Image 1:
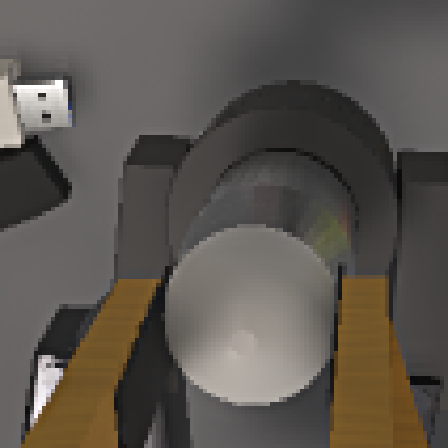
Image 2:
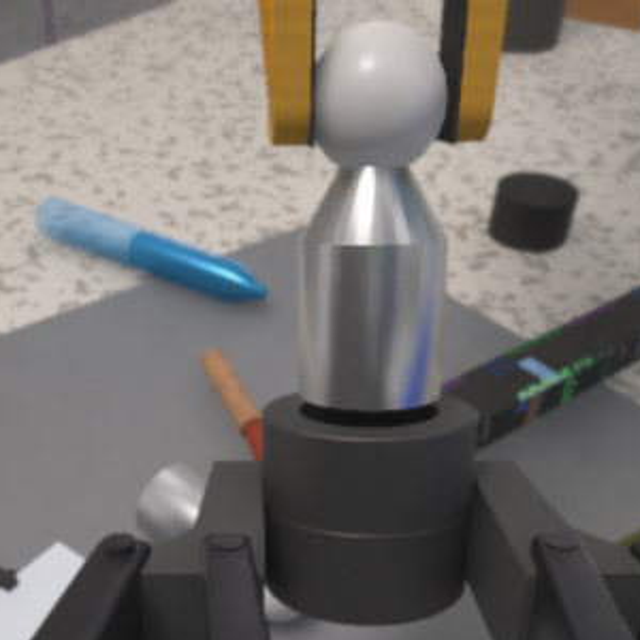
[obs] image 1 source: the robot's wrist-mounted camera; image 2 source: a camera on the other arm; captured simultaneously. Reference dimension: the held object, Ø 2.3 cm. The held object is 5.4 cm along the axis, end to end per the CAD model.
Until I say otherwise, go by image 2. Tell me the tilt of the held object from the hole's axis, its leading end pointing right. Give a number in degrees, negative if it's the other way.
0
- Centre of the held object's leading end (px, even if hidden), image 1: (280, 227)
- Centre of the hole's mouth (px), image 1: (281, 223)
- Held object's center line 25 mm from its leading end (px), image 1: (266, 271)
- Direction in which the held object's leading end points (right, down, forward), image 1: [-0.06, -0.18, 0.98]
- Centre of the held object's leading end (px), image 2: (368, 396)
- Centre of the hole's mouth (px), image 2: (368, 409)
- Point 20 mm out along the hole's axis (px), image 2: (371, 285)
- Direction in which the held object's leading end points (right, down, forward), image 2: [0.02, 0.93, 0.36]
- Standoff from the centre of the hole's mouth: 2 mm
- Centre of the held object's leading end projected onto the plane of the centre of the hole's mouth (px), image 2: (368, 409)
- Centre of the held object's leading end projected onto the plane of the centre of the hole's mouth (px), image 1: (281, 223)
